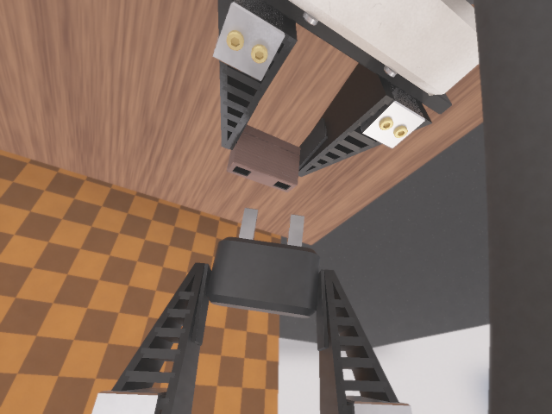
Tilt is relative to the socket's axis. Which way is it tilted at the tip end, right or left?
right
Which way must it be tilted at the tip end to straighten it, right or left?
left
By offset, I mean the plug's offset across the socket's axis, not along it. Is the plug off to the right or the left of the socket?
It's off to the right.
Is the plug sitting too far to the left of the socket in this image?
No
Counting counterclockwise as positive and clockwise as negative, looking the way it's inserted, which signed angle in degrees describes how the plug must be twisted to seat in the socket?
-25.5°
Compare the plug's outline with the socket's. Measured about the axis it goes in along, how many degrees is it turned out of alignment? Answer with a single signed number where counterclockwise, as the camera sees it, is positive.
+25.5 degrees
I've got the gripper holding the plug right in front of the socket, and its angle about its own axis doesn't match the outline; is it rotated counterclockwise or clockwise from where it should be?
It's rotated 25.5° counterclockwise from where it should be.
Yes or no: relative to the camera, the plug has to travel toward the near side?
Yes
